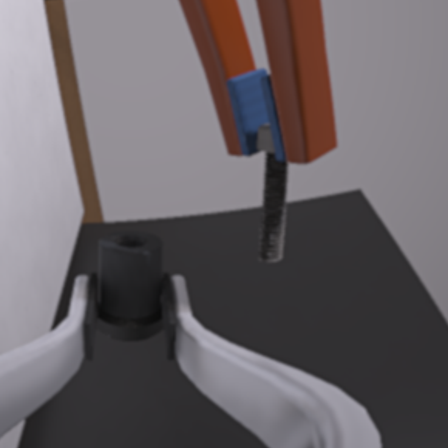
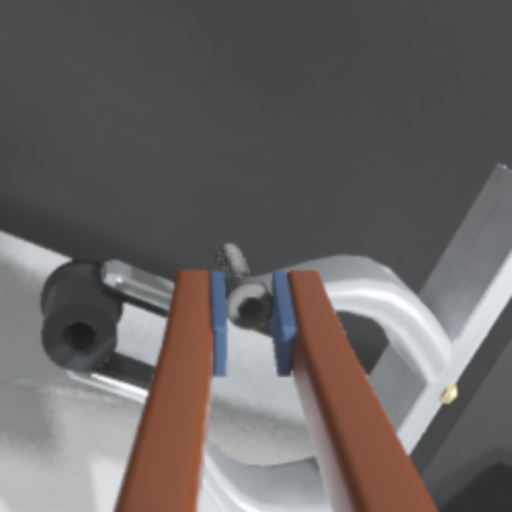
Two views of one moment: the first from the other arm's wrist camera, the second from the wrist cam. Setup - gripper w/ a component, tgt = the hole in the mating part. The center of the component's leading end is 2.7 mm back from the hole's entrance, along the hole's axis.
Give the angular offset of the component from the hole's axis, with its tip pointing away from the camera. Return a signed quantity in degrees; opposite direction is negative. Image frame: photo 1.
0
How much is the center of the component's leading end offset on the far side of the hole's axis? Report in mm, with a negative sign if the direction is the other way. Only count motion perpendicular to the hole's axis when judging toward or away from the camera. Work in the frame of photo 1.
-14.0
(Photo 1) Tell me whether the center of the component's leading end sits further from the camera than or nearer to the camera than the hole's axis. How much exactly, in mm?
Nearer, 14.0 mm
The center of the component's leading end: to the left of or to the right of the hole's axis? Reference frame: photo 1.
Right
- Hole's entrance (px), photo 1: [131, 241]
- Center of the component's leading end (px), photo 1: [269, 257]
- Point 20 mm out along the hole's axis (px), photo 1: [132, 159]
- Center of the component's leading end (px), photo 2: [228, 256]
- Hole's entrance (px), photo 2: [79, 338]
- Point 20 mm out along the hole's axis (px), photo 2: [75, 383]
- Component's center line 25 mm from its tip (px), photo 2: [248, 303]
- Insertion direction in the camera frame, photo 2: [-0.08, -0.36, 0.93]
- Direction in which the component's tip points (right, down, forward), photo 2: [-0.08, -0.36, 0.93]
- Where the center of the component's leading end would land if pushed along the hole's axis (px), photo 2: [226, 251]
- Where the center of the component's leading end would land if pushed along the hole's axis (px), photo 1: [268, 269]
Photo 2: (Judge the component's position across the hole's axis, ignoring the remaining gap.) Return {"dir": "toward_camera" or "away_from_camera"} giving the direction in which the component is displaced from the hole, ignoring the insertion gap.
{"dir": "toward_camera"}
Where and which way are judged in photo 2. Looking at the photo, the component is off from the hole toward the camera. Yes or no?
Yes
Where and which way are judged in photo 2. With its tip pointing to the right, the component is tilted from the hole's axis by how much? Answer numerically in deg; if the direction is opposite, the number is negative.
0
